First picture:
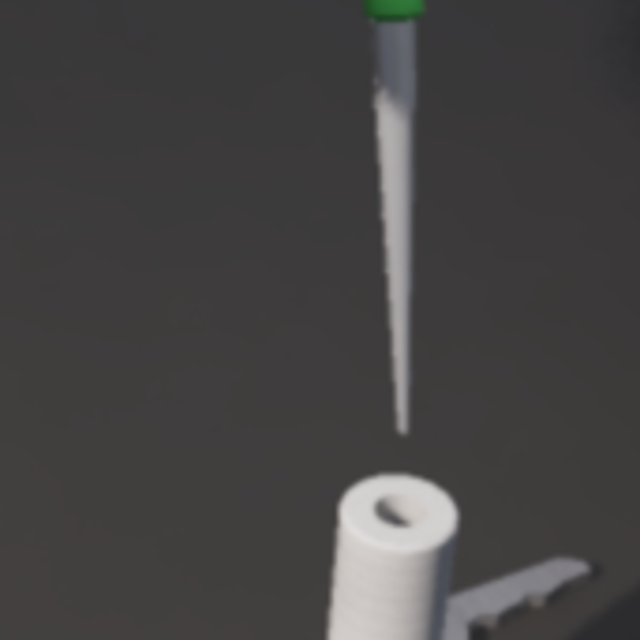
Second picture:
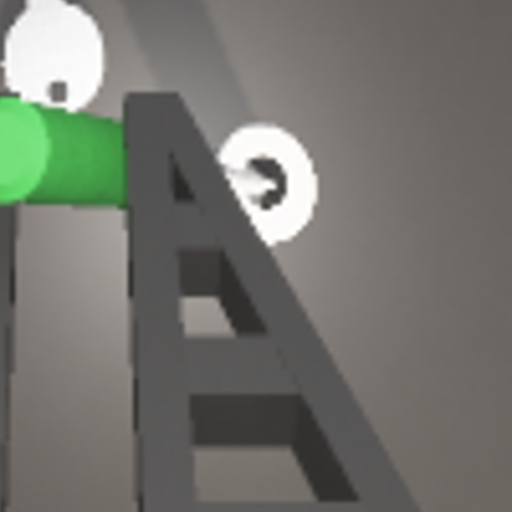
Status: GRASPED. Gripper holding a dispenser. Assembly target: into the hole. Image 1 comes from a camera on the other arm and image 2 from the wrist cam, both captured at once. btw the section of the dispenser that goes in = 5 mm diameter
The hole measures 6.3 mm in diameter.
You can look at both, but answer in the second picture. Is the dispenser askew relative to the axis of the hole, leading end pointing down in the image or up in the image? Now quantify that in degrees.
1° down
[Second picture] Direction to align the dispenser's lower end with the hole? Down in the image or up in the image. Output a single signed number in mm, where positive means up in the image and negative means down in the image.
+0.6
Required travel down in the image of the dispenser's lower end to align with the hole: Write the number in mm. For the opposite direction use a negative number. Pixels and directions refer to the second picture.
-0.6
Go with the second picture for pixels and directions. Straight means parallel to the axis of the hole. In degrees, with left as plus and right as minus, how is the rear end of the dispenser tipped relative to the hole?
+18°
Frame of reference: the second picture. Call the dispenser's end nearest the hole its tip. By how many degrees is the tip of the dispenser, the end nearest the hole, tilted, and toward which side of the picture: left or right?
18° to the right
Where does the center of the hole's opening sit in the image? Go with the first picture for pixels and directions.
(399, 510)
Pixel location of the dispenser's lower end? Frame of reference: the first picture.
(403, 431)
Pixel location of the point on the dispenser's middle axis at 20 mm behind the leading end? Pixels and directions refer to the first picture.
(399, 259)
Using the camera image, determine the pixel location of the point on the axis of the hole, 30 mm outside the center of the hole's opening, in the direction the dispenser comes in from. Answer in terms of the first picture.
(423, 290)
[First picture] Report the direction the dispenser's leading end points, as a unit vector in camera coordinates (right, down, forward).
[0.02, 0.99, 0.15]
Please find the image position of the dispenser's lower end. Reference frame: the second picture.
(270, 185)
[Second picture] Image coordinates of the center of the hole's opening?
(264, 181)
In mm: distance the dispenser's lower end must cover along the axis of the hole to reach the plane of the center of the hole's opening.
11.3 mm
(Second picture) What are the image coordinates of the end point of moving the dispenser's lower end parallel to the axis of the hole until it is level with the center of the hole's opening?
(264, 186)
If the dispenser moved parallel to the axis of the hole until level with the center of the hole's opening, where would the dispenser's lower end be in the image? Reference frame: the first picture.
(395, 511)
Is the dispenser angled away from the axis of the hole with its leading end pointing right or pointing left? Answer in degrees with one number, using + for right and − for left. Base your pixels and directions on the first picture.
+7
